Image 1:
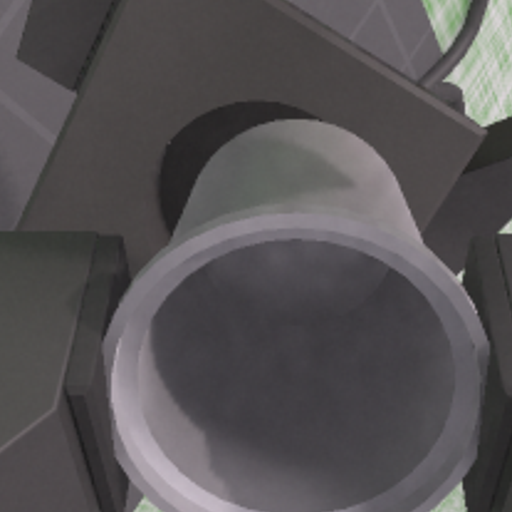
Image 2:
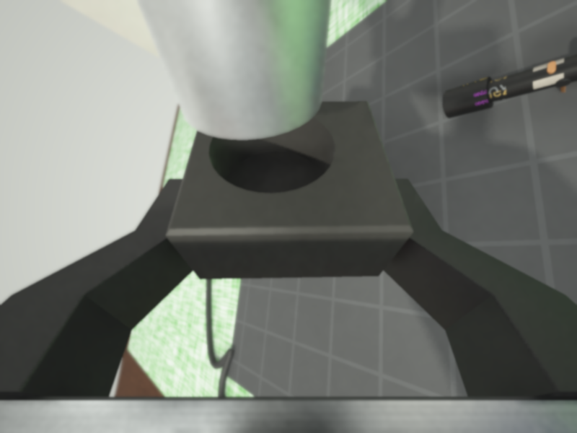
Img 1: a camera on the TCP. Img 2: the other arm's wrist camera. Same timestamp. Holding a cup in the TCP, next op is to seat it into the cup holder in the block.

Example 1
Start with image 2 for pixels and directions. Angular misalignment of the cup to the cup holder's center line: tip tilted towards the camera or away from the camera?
Towards
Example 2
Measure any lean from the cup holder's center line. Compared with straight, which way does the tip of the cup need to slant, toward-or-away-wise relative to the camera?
Away from the camera
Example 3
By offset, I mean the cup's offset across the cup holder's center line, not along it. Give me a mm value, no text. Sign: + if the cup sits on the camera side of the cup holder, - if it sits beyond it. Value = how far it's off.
4.0
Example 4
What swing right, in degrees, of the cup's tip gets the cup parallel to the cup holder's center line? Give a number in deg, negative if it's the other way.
-1
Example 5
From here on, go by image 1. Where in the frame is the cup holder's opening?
[259, 220]
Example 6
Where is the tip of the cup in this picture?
[296, 230]
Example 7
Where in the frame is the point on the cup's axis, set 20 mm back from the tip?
[296, 310]
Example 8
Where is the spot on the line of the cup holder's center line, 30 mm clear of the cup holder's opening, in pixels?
[249, 305]
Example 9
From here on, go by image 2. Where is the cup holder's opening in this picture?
[272, 144]
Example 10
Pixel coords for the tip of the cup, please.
[252, 99]
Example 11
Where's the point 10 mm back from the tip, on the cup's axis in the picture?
[242, 29]
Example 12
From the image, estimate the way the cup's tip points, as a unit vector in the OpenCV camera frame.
[0.03, 0.63, 0.77]
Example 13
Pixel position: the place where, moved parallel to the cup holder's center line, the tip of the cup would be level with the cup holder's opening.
[259, 158]
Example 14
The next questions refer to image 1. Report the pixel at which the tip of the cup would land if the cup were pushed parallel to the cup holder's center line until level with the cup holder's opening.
[295, 200]
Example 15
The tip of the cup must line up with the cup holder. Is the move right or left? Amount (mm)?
4.5 mm left
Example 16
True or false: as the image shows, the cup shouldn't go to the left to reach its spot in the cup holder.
False
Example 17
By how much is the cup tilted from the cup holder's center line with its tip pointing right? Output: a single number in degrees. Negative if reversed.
1
